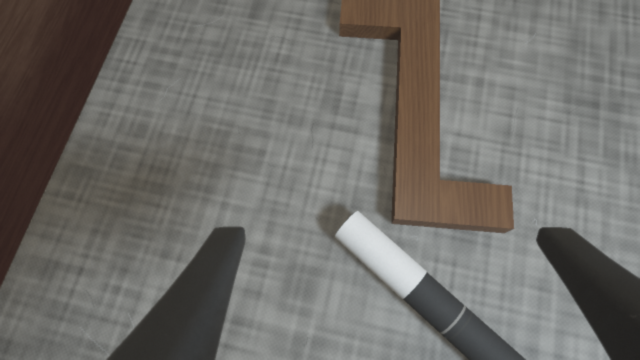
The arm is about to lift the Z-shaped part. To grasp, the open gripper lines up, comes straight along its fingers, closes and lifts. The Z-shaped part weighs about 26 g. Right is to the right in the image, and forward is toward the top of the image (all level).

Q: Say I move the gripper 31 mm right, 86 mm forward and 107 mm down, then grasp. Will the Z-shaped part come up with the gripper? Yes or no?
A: Yes

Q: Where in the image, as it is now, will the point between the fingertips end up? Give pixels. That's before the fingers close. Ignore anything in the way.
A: (412, 108)

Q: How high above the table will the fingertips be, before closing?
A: 5 mm
